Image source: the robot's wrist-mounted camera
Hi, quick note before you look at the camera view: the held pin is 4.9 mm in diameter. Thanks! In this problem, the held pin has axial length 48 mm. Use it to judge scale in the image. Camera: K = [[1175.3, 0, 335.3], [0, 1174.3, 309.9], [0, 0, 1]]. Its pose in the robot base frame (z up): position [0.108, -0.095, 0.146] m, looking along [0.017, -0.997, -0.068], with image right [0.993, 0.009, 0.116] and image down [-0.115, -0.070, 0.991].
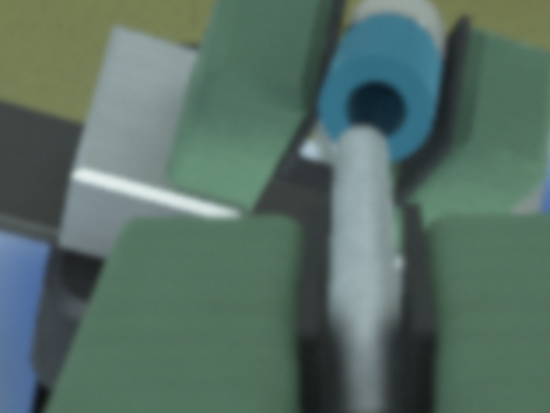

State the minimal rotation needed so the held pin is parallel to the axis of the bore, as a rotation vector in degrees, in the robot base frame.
[2, -4, 6]
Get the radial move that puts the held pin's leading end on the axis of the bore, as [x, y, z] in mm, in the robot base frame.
[0.0, -0.7, 1.0]
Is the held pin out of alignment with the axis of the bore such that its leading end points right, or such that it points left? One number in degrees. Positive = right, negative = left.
-6
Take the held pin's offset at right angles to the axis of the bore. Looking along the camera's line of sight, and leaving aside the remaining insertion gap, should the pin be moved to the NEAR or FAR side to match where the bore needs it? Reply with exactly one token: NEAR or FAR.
FAR
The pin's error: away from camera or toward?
Toward the camera.
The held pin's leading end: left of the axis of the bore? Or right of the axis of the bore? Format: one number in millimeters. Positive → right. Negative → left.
-0.4
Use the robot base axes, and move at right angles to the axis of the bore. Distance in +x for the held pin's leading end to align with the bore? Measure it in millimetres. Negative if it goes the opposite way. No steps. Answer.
0.0
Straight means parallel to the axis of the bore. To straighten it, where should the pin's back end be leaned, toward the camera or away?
It should be leaned away from the camera.
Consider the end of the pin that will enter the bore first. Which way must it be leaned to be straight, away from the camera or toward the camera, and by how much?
Toward the camera, 4°
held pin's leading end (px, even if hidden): (361, 149)
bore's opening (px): (375, 110)
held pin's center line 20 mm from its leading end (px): (362, 242)
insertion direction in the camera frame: [0.13, -0.52, 0.84]
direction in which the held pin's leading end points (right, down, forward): [0.01, -0.49, 0.87]
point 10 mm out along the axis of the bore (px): (365, 149)
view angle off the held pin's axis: 21 degrees
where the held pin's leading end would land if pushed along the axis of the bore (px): (375, 98)
